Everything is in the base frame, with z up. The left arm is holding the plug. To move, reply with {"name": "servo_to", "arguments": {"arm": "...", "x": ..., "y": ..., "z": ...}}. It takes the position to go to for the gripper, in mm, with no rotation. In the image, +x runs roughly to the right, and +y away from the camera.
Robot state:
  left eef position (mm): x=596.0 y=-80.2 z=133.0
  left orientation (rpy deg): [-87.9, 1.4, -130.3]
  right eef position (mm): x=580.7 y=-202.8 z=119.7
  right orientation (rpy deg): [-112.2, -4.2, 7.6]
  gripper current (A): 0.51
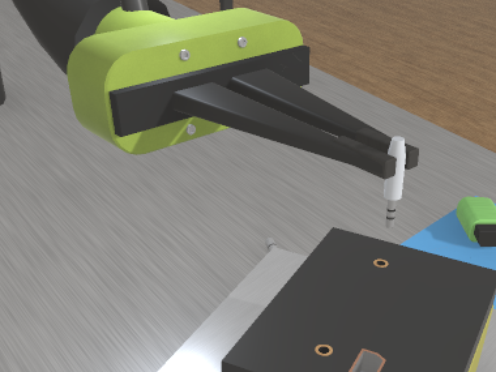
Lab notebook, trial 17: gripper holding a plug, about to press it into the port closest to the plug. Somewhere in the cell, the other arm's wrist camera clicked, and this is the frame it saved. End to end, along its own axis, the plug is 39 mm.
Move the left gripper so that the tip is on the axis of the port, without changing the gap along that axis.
{"name": "servo_to", "arguments": {"arm": "left", "x": 594.7, "y": -78.9, "z": 133.0}}
